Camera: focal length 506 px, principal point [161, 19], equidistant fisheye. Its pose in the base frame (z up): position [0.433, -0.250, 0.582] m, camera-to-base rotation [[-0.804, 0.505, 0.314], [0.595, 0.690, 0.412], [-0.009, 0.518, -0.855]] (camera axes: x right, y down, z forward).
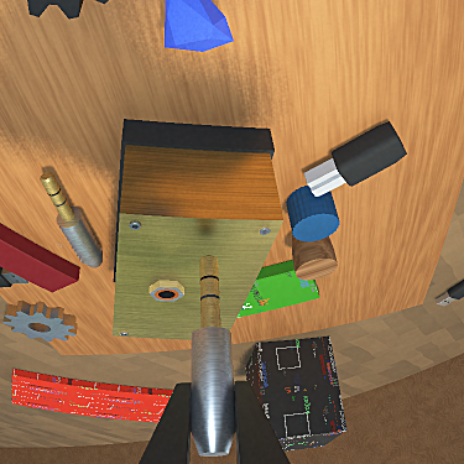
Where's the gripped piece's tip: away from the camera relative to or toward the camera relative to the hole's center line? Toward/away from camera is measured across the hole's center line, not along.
Toward
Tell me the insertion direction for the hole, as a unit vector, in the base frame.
[0.00, 0.00, -1.00]
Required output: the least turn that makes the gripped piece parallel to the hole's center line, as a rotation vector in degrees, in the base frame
[-1, -1, 0]
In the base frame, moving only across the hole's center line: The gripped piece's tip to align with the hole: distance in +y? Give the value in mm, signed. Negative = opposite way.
17.7
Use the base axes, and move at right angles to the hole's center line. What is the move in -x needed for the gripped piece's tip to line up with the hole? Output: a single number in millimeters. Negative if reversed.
-30.9
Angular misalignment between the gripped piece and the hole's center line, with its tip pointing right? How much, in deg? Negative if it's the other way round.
1
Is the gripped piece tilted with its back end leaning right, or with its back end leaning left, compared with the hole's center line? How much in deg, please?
Left, 1°
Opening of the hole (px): [166, 294]
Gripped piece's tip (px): [208, 258]
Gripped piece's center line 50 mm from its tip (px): [212, 391]
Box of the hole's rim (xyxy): [158, 290, 175, 298]
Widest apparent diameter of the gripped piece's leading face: 13 px
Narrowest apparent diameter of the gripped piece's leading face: 6 px
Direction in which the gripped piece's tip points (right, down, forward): [0.03, -0.51, 0.86]
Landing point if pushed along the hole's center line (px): [208, 252]
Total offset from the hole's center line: 35.6 mm
